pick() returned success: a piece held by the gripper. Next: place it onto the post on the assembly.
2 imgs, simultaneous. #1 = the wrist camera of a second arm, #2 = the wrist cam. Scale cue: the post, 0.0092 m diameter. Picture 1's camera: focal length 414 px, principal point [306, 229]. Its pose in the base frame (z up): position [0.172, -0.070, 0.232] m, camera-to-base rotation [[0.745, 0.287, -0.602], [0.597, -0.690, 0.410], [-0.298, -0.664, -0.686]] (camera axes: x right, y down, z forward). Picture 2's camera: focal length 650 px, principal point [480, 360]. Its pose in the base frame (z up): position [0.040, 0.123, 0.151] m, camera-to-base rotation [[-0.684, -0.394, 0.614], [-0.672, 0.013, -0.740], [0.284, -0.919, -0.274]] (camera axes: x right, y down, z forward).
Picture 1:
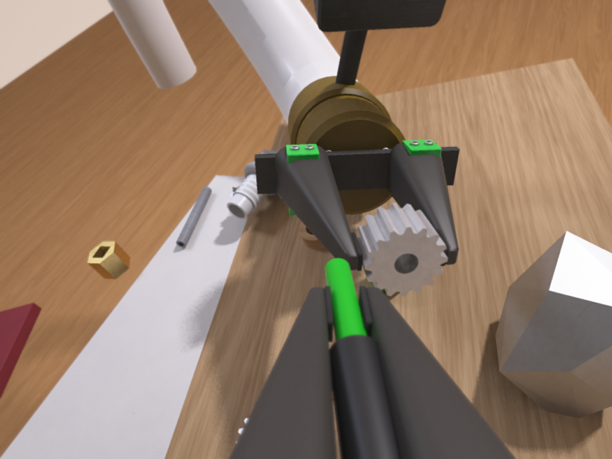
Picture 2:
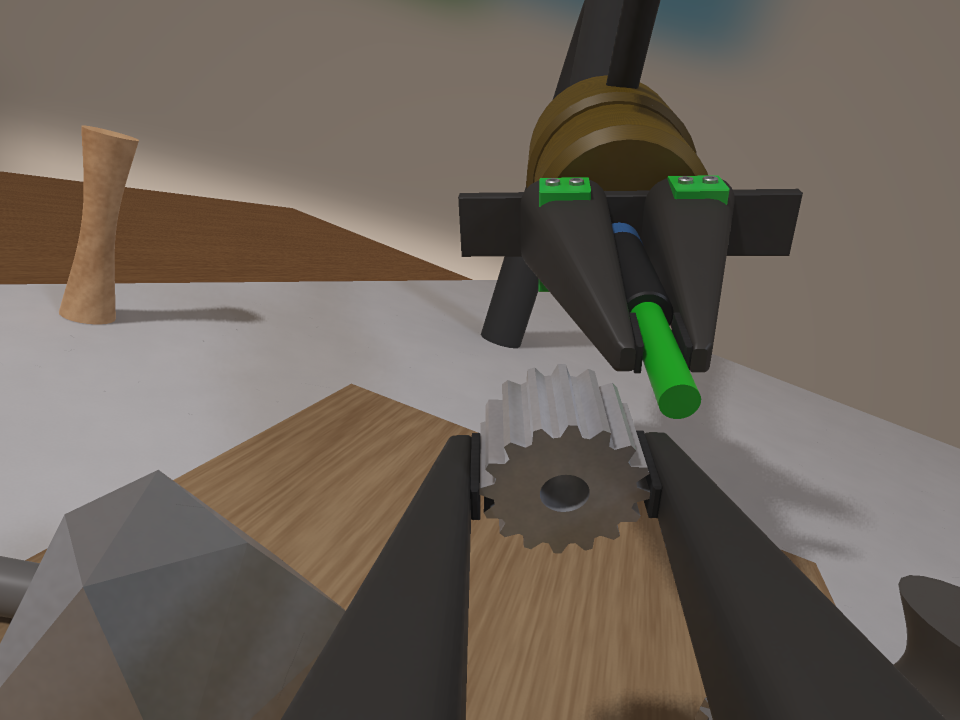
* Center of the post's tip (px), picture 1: [337, 268]
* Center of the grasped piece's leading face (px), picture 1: [406, 263]
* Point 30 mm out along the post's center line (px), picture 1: [329, 228]
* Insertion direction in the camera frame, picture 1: [0.05, 0.50, -0.87]
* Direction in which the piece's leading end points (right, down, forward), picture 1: [0.08, 0.49, -0.87]
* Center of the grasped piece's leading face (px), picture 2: [555, 427]
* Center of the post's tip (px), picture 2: [679, 402]
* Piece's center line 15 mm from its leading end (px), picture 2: [561, 474]
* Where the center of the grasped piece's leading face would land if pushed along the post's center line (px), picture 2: [553, 412]
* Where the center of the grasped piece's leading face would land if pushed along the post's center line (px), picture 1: [410, 272]
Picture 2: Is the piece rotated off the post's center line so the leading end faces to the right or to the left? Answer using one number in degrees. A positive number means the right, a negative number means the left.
-1
